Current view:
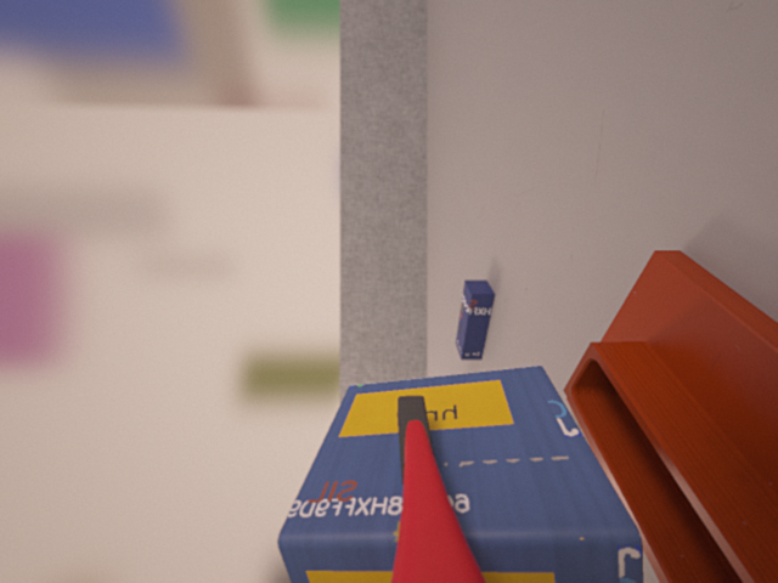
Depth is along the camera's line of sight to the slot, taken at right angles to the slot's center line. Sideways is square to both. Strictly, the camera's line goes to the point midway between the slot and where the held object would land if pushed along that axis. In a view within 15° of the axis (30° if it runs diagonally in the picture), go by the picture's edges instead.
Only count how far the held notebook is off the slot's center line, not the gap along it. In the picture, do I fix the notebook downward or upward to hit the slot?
Fix it downward in the picture.
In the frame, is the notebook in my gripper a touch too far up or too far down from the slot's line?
up
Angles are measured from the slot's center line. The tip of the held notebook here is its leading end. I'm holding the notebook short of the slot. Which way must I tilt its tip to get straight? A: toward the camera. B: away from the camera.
B
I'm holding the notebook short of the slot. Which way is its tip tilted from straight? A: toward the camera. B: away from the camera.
A
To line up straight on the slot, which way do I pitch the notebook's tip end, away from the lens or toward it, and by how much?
Away from the lens, 16°
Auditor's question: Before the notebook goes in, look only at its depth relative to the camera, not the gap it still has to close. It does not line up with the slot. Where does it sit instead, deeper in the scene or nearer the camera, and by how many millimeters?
Deeper in the scene, 3 mm
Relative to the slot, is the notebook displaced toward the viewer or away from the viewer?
Away from the viewer
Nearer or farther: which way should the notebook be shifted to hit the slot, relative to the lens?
Nearer
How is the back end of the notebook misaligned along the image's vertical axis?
Tilted down
